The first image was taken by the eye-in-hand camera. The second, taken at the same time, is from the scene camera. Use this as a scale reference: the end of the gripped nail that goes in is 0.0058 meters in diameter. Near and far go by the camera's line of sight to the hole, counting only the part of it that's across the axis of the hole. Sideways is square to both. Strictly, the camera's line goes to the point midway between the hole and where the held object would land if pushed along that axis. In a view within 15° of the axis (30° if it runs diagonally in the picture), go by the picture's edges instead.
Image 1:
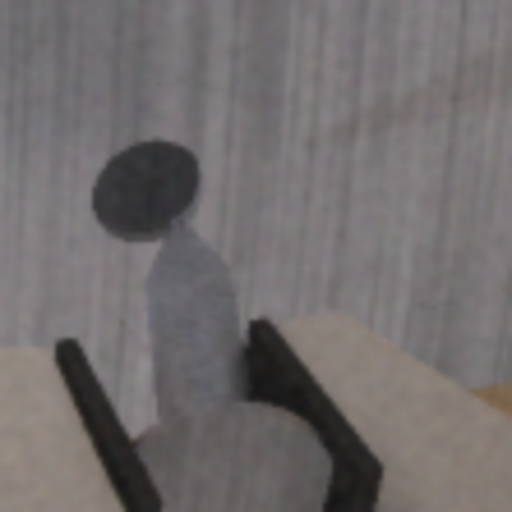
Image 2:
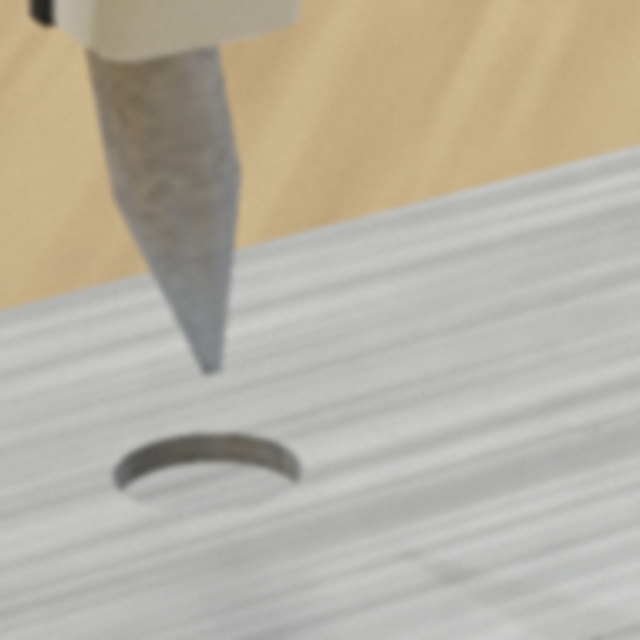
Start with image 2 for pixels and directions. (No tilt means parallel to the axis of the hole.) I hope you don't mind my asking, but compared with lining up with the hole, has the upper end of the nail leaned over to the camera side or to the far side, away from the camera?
Far side
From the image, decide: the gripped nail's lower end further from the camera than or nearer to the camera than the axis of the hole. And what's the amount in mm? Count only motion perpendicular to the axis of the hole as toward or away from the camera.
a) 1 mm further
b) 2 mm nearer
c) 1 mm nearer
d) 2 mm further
c
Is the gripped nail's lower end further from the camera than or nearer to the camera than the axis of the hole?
nearer
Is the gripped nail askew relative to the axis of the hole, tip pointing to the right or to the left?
right
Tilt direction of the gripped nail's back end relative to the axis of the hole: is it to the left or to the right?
left
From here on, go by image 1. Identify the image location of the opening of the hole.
[148, 192]
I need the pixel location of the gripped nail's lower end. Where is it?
[177, 221]
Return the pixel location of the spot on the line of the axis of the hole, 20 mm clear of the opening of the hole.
[219, 321]
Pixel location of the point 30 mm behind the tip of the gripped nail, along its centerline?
[216, 476]
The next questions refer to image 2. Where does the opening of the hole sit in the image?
[207, 472]
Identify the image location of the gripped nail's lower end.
[212, 372]
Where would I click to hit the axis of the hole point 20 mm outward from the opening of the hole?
[186, 59]
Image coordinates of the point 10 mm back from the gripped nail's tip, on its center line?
[172, 159]
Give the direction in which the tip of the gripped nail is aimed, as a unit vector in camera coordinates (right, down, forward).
[0.12, 0.92, 0.38]
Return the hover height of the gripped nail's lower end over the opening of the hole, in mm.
5 mm
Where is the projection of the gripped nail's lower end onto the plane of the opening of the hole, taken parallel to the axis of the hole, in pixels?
[217, 478]
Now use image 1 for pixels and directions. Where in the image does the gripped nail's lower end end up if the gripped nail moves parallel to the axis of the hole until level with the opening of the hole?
[160, 191]
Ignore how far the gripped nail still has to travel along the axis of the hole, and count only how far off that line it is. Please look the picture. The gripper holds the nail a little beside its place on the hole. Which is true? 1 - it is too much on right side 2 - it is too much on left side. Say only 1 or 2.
1
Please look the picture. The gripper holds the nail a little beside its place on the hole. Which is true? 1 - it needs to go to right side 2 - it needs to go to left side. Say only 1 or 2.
2
